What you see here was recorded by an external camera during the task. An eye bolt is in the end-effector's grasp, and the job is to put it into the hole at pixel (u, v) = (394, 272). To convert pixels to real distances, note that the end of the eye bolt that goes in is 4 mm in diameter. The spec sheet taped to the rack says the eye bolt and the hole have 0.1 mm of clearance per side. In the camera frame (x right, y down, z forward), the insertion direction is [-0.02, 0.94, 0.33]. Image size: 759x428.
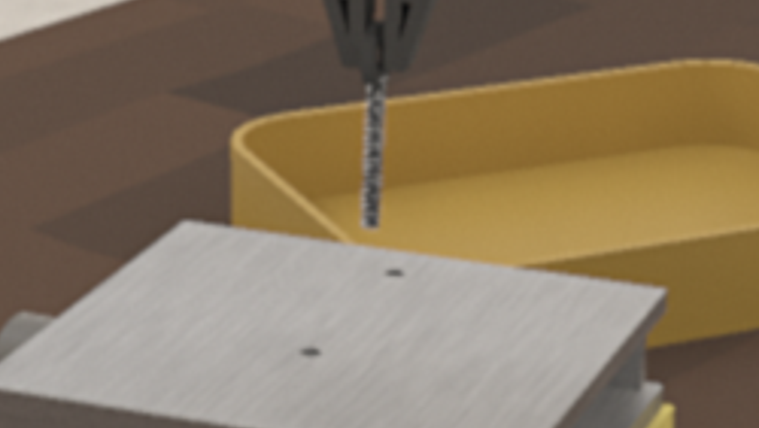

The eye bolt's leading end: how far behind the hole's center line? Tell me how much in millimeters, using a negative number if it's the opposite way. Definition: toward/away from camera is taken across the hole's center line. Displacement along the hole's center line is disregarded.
-21
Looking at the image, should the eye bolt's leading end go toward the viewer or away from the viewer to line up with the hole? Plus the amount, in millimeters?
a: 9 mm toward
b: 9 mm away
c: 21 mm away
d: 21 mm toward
c
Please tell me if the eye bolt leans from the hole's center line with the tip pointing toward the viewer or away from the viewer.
Toward
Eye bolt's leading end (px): (370, 226)
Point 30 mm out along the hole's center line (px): (395, 138)
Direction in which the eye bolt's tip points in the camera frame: [-0.06, 0.97, 0.24]
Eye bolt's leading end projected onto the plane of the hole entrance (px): (370, 310)
